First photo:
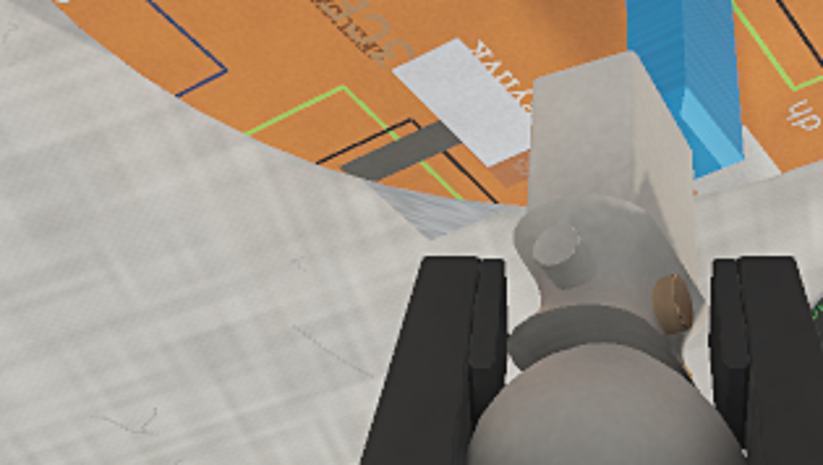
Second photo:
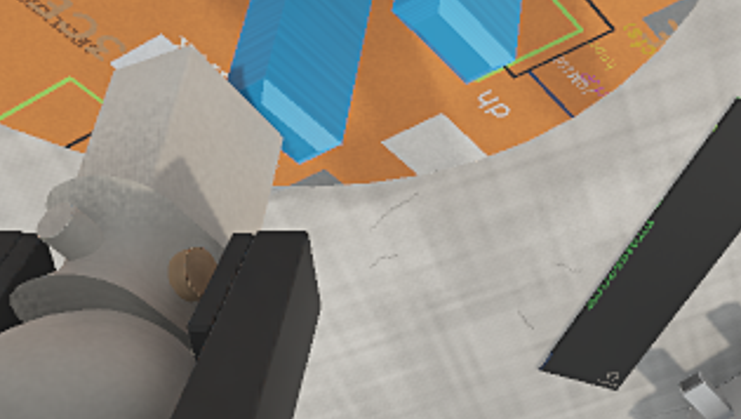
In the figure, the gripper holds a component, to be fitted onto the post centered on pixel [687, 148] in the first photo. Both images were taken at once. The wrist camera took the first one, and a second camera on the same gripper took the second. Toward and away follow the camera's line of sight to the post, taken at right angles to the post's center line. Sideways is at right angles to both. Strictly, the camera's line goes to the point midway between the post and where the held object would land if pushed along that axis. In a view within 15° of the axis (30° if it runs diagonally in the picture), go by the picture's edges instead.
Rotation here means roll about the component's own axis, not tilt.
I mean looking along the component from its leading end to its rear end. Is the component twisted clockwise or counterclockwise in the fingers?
clockwise
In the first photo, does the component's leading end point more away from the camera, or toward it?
away
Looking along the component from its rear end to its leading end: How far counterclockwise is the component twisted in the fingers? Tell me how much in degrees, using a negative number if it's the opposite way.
+23
